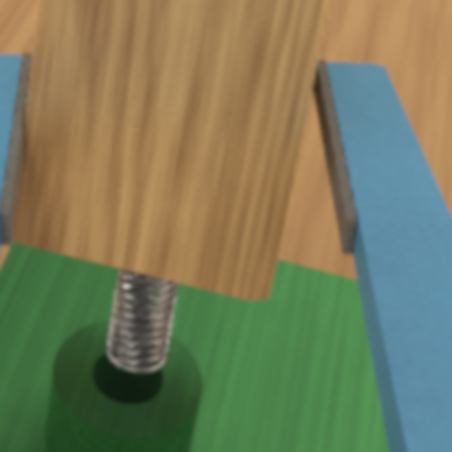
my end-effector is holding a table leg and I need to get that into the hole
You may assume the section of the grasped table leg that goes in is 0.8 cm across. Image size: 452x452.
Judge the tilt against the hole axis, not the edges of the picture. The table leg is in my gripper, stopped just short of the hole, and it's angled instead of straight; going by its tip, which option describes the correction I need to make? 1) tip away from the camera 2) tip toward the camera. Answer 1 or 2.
1

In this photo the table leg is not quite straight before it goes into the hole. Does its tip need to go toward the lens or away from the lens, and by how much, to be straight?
Away from the lens, 11.4°

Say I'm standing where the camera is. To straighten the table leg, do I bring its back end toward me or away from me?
Toward

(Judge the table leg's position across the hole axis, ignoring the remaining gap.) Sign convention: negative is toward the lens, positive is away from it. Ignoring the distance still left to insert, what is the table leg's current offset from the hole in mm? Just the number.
2.8
